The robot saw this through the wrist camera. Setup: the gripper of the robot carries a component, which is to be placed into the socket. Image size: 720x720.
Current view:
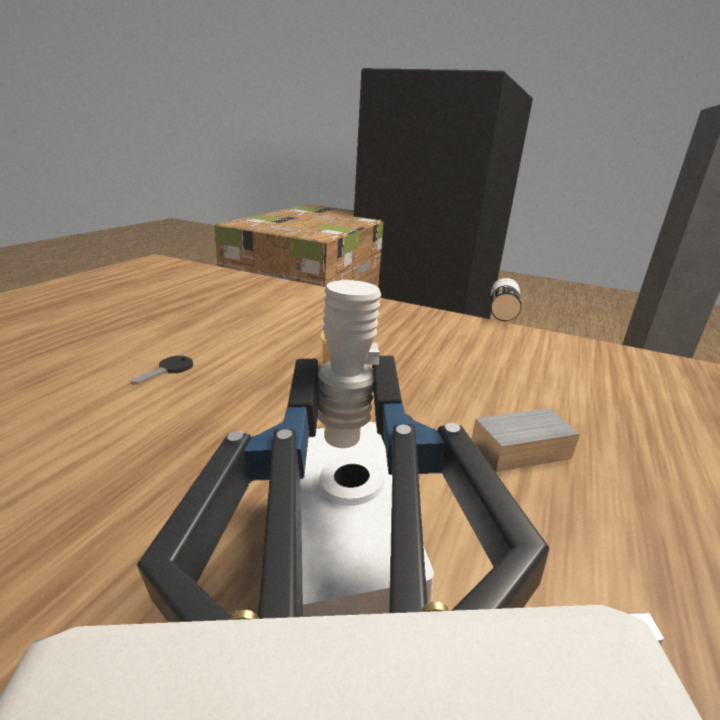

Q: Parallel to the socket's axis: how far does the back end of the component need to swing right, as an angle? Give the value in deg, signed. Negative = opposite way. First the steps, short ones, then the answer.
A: Tip at (341, 438)
50 mm back along its center line: (350, 324)
If it were straight, that would be at (335, 326)
The difference has a component of 15.3 px right
At about 2.72 px/mm, that's 15.3 / 2.72 = 5.6 mm
Its back end leans asin(5.6 / 50) = 6° that way, so its tip points left
Answer: -6
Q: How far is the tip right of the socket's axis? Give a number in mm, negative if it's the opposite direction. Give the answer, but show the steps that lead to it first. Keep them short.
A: Tip at (341, 438), socket at (351, 475)
Gap along the axis ≈ 17.9 mm
Pushed straight in, it lands at (343, 472)
Its miss has a component of 7.7 px left
Scale that way ≈ 2.33 px/mm
Offset = 7.7 / 2.33 = 3.3 mm
Answer: -3.3
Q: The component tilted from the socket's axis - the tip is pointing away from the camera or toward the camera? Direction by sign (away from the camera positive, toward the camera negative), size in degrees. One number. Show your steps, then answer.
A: If it were straight, the component would be seen about 54° from end-on
It's seen about 56° from end-on
Its back end leans 56 - 54 = 2° away from the camera, so its tip points toward the camera
Answer: -2
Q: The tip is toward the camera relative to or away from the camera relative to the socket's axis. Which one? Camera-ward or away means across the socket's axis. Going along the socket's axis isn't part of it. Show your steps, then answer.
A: Tip at (341, 438), socket at (351, 475)
Gap along the axis ≈ 17.9 mm
Pushed straight in, it lands at (343, 472)
Its miss has a component of 3.6 px away from the camera
Scale that way ≈ 1.56 px/mm
Offset = 3.6 / 1.56 = 2.3 mm
Answer: away
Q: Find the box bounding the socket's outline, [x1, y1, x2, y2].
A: [333, 463, 369, 487]
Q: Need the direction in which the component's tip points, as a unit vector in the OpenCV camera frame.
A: [-0.08, 0.91, 0.41]
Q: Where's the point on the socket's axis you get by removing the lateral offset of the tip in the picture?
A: (350, 441)
